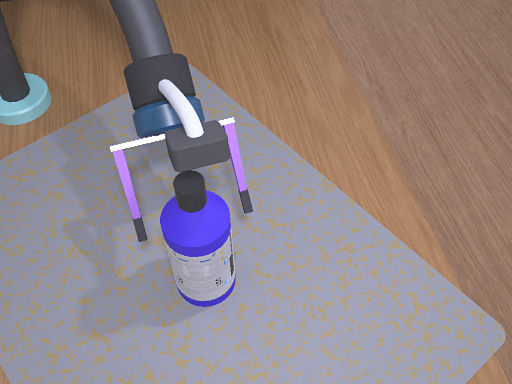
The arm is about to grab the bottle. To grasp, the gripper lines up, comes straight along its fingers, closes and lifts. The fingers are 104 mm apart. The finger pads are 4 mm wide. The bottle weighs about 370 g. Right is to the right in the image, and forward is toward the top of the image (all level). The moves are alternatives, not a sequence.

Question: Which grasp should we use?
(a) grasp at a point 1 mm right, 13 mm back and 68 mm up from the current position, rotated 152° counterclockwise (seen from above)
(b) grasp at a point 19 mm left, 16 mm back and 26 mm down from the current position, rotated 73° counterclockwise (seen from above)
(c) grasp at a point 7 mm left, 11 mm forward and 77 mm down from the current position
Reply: (a)

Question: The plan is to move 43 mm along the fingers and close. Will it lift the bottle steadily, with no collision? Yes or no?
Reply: Yes

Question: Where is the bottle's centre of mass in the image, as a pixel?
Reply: (200, 246)

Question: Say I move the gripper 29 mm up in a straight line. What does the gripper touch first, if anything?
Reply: Nothing

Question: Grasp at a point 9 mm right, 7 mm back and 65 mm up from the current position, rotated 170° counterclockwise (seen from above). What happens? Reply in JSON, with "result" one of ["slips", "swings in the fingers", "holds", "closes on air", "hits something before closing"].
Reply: {"result": "holds"}

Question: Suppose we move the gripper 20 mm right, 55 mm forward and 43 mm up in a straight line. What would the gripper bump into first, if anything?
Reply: Nothing

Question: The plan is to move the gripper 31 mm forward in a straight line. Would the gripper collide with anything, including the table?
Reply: No
